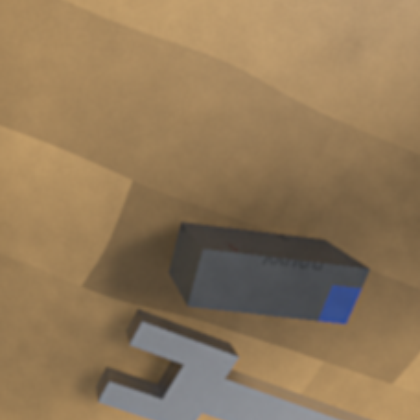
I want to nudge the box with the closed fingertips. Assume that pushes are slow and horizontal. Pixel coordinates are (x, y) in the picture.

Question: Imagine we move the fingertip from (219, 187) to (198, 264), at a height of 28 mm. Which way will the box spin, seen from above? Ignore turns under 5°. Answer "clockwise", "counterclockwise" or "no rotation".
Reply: counterclockwise
